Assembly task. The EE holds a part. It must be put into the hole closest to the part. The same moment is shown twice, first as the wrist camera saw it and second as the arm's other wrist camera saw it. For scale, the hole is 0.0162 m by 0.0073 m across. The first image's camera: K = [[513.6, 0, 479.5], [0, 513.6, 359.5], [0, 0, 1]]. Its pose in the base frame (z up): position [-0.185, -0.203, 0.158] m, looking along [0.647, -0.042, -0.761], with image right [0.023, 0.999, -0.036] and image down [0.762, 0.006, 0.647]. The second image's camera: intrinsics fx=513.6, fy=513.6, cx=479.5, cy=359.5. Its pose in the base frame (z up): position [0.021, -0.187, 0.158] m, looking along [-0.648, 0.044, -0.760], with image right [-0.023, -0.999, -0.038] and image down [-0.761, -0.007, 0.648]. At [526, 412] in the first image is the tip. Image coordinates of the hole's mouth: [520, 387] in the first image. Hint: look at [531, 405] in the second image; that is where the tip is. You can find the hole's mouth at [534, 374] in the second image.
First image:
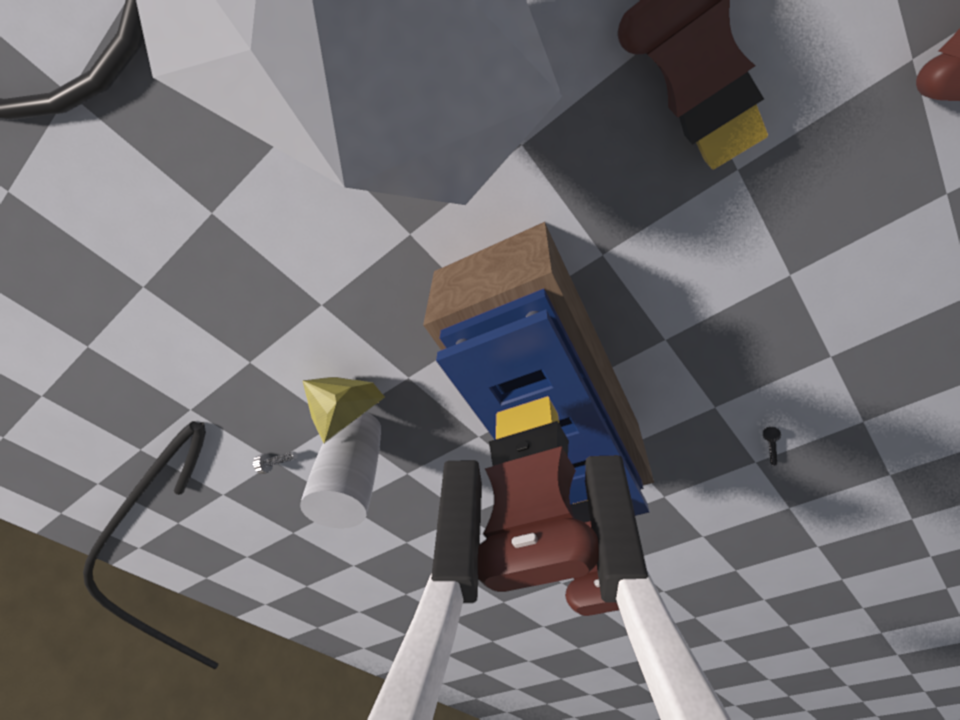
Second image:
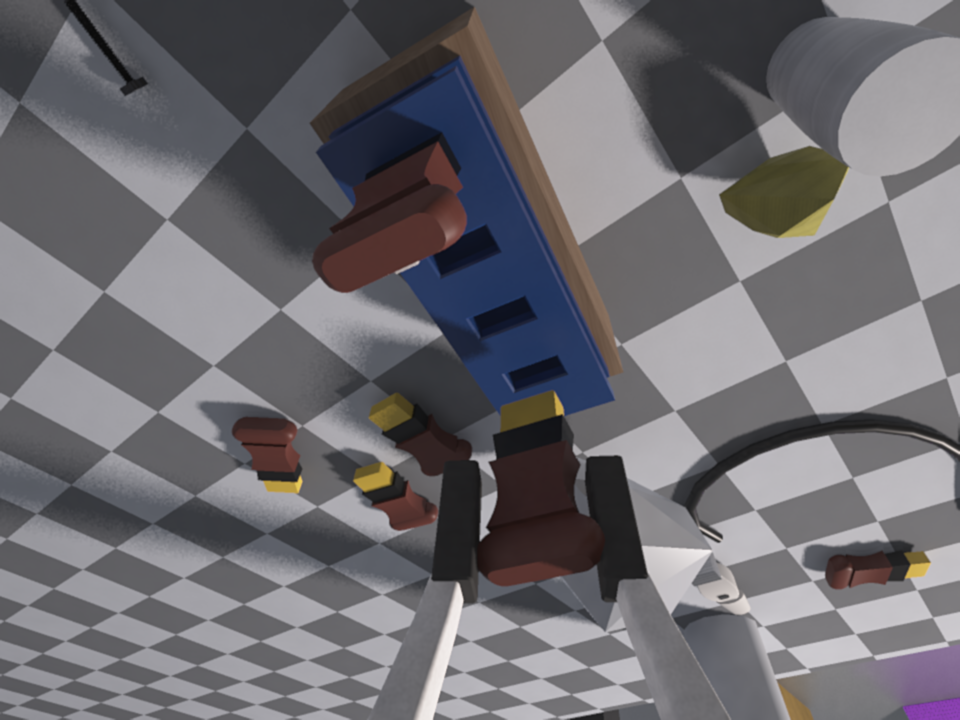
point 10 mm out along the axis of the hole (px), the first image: [521, 412]
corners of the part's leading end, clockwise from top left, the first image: [497, 412], [547, 396], [556, 411], [507, 426]
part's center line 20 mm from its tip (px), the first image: [530, 470]
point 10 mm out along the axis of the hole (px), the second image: [536, 398]
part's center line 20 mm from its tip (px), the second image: [534, 463]
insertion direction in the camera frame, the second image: [0.04, -0.65, 0.76]
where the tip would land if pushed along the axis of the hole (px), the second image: [530, 377]
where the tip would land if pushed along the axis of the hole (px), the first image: [525, 384]
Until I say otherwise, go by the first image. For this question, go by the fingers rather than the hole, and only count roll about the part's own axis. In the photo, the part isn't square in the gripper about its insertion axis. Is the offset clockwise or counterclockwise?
Counterclockwise
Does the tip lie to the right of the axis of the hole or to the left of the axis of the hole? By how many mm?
1.4 mm right
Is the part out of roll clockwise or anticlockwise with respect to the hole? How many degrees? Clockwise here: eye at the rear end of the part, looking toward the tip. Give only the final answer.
1.0° clockwise
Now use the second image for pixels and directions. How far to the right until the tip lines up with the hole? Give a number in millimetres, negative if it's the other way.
1.5
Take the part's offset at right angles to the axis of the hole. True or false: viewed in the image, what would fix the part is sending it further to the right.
True
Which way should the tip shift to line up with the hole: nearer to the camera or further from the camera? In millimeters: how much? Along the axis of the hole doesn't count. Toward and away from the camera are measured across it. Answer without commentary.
1.2 mm nearer
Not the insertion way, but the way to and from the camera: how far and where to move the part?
1.2 mm closer to the camera
